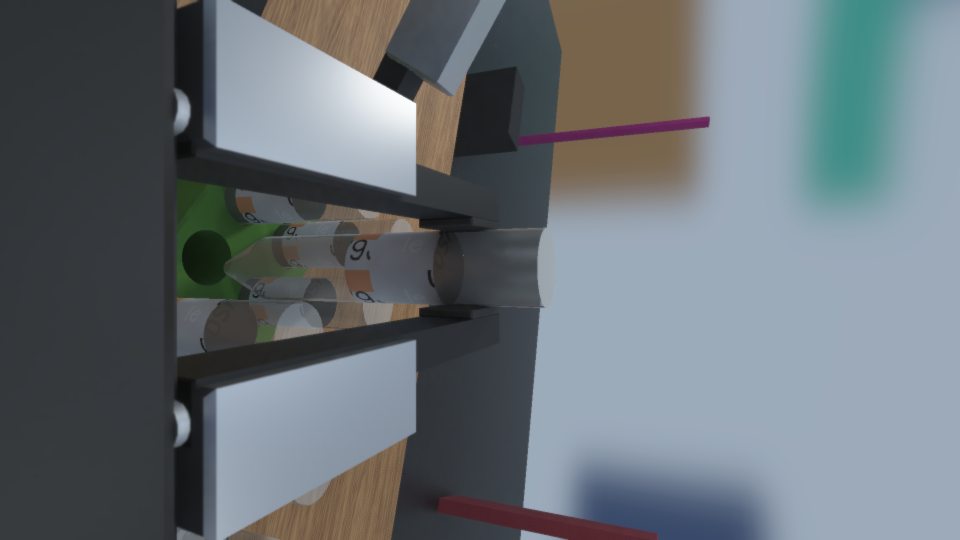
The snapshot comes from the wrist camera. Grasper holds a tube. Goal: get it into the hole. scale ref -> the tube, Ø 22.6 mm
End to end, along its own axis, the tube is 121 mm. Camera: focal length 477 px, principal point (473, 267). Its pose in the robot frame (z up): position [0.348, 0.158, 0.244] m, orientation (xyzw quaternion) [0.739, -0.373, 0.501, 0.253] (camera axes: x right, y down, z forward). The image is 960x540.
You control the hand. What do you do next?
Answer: Move the tube 4.2 mm toward the top of the picture and 12.4 mm further from the camera. Then slide it straight in.

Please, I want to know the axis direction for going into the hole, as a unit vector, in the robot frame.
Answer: [0.00, 0.00, -1.00]

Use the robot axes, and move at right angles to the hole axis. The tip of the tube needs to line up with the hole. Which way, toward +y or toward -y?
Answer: -y

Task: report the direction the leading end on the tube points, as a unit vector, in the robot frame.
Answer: [0.00, 0.00, -1.00]

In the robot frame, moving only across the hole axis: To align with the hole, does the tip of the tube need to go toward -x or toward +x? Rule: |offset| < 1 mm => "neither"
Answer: +x
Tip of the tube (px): (230, 268)
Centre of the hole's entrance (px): (207, 257)
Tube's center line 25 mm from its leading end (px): (282, 268)
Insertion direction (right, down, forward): [-0.93, 0.00, 0.37]
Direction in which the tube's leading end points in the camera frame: [-0.93, 0.00, 0.37]
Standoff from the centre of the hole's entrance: 26.6 mm
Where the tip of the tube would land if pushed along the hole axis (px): (180, 268)
